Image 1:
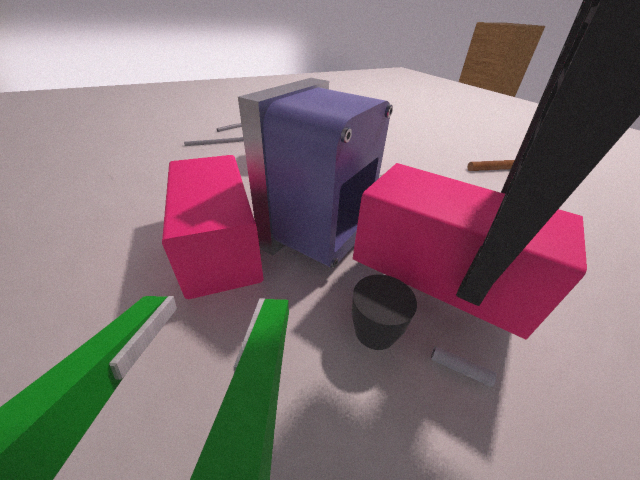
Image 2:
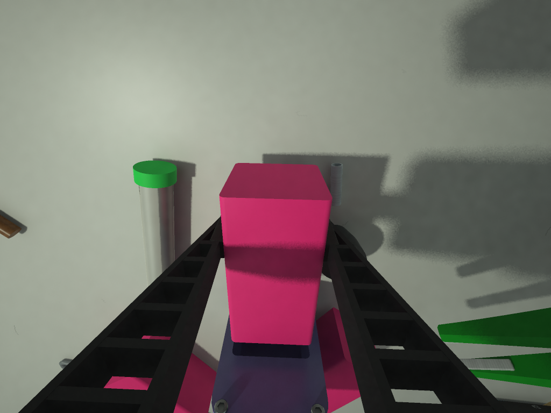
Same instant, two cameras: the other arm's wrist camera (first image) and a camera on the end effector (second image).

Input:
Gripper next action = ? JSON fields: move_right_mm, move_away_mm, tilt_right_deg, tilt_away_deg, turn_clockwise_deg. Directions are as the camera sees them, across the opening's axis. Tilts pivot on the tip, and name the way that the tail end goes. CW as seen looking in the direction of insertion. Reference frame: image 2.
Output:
{"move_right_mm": 0.0, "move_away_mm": 0.1, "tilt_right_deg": 0, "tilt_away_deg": 0, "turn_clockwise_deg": 0}
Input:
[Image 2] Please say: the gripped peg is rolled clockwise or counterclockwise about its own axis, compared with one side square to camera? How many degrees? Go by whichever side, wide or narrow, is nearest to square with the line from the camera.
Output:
0°
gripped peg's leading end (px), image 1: [375, 211]
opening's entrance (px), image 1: [356, 204]
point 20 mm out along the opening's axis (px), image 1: [390, 217]
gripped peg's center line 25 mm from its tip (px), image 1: [420, 228]
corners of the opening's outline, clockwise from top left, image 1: [340, 185], [379, 155], [368, 217], [334, 253]
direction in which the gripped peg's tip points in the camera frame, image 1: [-0.83, -0.38, 0.41]
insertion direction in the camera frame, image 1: [-0.83, -0.38, 0.41]
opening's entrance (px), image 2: [271, 322]
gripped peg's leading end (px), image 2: [272, 309]
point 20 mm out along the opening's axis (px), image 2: [272, 298]
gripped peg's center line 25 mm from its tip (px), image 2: [273, 277]
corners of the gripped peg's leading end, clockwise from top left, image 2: [241, 282], [304, 284], [312, 345], [230, 342]
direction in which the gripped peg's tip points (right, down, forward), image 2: [-0.02, 0.89, 0.45]
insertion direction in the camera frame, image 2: [-0.01, 0.89, 0.45]
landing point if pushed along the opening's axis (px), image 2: [271, 322]
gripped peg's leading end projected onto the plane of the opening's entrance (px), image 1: [356, 204]
